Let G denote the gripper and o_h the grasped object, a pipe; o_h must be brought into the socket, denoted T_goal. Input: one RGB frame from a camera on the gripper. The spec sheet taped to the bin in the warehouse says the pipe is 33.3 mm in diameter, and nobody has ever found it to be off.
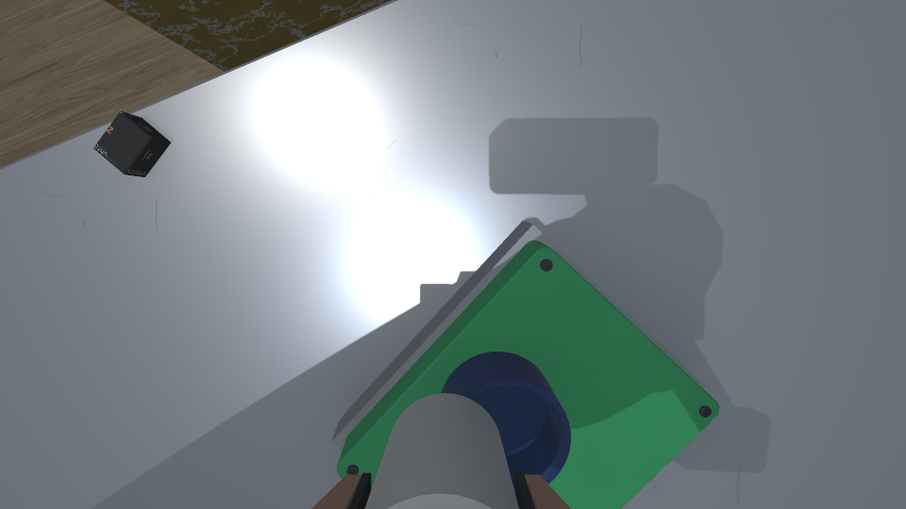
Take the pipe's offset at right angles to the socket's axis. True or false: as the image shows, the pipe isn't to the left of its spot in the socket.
False
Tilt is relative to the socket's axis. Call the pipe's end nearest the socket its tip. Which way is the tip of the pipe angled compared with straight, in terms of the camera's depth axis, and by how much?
Away from the camera, 10°
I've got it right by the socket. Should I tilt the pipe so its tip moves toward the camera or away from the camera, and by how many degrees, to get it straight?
Tip toward the camera, 10°
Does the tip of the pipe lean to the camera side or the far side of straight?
It leans to the far side, by 10°.
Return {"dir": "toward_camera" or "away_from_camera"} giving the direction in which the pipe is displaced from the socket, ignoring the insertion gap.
{"dir": "toward_camera"}
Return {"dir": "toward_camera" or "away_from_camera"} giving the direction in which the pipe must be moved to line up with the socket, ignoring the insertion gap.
{"dir": "away_from_camera"}
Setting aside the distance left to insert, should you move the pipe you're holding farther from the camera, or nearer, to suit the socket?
Farther
